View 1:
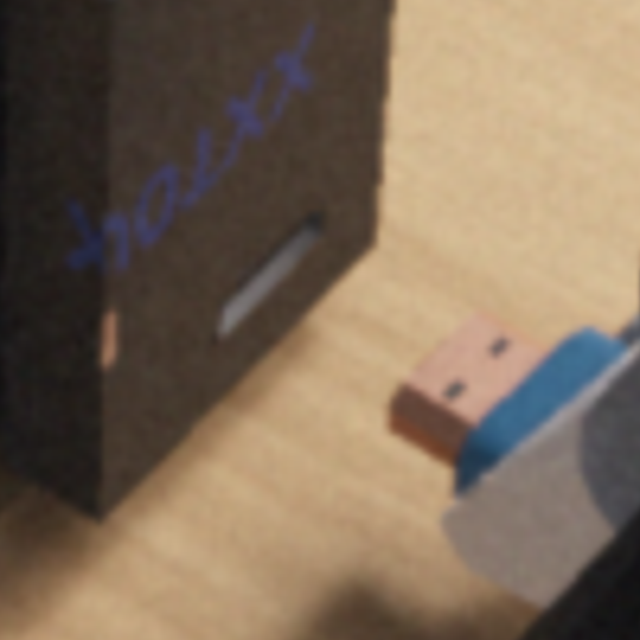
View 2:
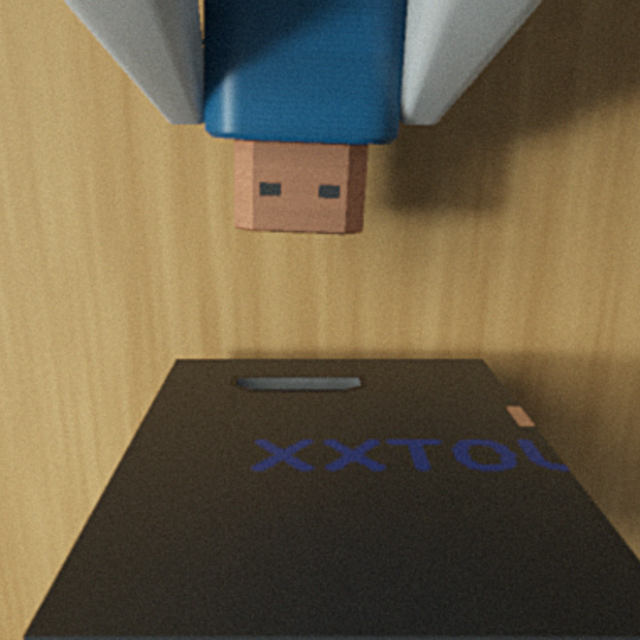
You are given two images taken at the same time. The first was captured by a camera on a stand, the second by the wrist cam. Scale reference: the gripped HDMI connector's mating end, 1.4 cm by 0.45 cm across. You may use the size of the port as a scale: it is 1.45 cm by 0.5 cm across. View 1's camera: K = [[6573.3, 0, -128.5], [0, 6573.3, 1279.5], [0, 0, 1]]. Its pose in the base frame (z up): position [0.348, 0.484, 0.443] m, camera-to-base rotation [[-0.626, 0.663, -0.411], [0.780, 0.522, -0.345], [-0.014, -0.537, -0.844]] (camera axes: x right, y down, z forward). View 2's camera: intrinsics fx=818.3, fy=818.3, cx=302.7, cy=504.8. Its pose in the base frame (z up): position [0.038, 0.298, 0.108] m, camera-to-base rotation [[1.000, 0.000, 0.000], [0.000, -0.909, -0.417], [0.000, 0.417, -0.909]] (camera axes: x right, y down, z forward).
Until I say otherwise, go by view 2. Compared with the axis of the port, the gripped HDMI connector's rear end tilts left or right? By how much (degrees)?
2 degrees right
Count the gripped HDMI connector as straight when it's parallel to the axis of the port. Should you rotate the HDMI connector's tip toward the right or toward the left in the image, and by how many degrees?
Toward the right, 2°
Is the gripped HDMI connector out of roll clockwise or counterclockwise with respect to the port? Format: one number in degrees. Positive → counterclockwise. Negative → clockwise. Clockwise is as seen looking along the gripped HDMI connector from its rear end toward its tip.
0
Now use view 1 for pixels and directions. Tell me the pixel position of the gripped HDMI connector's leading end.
(435, 362)
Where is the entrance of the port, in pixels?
(273, 266)
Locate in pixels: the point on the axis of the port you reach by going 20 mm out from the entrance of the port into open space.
(462, 377)
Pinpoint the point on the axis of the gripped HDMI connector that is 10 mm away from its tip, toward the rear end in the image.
(529, 419)
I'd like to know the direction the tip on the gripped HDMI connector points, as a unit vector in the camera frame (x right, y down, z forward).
[-0.76, -0.53, 0.38]
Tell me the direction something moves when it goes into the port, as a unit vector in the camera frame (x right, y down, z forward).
[-0.78, -0.52, 0.35]
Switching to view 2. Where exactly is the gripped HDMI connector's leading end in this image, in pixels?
(298, 230)
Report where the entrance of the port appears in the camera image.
(298, 384)
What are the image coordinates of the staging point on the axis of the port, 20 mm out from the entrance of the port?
(297, 203)
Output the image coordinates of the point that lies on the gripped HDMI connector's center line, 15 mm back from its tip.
(303, 75)
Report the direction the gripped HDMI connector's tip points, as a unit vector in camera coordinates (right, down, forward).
[-0.04, 0.90, 0.44]
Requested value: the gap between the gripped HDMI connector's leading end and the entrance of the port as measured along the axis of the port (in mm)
17.2
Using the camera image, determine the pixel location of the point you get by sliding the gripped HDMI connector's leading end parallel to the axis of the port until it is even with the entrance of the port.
(298, 384)
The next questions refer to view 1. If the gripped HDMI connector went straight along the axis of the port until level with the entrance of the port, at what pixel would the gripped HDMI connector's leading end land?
(273, 266)
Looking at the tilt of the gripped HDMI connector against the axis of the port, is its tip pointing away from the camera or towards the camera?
away
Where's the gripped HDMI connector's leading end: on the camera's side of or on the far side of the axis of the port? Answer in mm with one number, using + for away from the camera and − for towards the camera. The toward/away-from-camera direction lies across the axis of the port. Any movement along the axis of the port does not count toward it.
0.0
